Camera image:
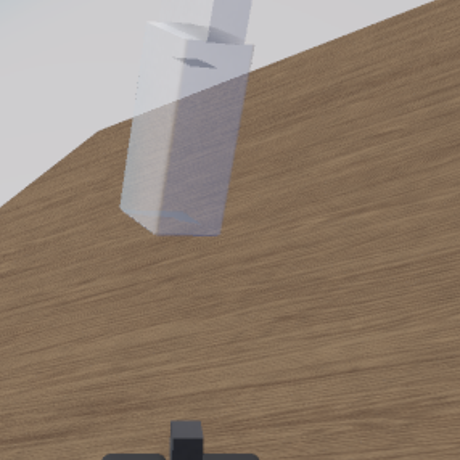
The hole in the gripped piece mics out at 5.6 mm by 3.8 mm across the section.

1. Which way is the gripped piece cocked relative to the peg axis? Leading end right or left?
Left
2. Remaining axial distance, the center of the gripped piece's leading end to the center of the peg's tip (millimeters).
16.7 mm
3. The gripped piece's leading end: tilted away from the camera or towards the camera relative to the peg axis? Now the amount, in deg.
0 deg
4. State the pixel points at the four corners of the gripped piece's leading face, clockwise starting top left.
(117, 209), (183, 210), (222, 237), (153, 236)
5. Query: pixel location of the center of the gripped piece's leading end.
(169, 223)
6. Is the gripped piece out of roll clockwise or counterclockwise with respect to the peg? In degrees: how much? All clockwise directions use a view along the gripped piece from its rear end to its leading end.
23 deg counterclockwise
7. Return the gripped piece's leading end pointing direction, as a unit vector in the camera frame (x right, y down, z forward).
[-0.13, 0.88, 0.46]
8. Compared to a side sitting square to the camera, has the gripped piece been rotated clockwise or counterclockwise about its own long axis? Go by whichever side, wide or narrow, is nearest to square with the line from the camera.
Counterclockwise
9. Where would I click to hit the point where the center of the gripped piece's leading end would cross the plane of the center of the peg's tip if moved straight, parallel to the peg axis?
(166, 346)
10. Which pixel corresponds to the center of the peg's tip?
(186, 429)
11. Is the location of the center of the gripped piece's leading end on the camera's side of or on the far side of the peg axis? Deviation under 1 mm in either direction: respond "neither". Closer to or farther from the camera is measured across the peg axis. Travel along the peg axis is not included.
Far side
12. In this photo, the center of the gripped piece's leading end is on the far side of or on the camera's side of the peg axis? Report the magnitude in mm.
28.8 mm to the far side
